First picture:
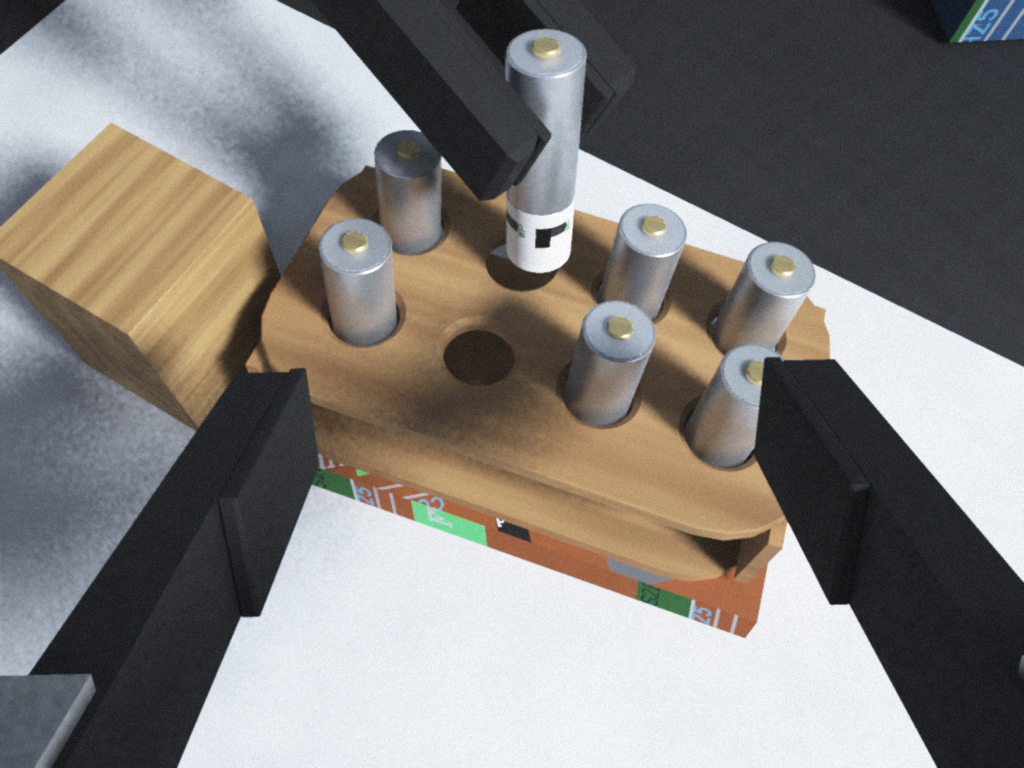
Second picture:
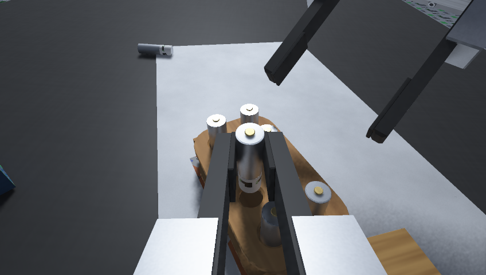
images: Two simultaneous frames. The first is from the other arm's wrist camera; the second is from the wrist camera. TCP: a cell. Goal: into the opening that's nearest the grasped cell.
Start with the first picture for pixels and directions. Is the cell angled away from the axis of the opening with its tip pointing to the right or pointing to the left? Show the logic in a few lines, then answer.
Tip at [538, 249]
50 mm back along its center line: [546, 51]
If it were straight, that would be at [568, 65]
The difference has a component of 24.2 px to the left
At about 5.72 px/mm, that's 24.2 / 5.72 = 4.2 mm
Its rear end leans asin(4.2 / 50) = 5° that way, so its tip points to the right
Answer: Right
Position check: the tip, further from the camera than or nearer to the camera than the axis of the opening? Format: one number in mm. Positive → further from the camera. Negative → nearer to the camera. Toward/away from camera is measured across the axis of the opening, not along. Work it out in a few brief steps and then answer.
The first picture: tip at [538, 249], opening at [519, 259]
The second picture: tip at [249, 183], opening at [250, 195]
Let g be the gap along the axis, d the offset away from the first picture's camera, and s the offset to the right in the first picture
s ≈ 4.0 mm
In the first picture it looks 2.7 mm out along the axis: 0.63 g + 0.78 d - 0.01 s = 2.7
In the second picture it looks 7.7 mm out along the axis: 0.53 g - 0.54 d + 0.66 s = 7.7
Solving: g = 7.2 mm, d = -2.3 mm
Answer: -2.3
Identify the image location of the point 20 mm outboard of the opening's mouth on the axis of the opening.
[527, 200]
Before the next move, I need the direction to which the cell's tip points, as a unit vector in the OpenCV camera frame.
[0.00, 0.57, 0.82]
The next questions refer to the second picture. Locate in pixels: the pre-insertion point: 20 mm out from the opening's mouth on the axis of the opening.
[250, 177]
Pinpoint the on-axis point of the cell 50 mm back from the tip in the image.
[249, 133]
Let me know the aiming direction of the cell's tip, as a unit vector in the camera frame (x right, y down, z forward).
[0.02, 0.63, 0.78]
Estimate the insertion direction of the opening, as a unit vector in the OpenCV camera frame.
[0.02, 0.71, 0.71]
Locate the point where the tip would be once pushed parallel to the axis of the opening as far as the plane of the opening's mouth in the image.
[249, 189]
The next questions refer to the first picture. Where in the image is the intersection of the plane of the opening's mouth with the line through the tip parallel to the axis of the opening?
[535, 269]
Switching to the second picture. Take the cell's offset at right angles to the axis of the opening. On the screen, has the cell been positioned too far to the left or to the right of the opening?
It has been positioned too far to the left.
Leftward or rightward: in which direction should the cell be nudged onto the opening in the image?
Rightward
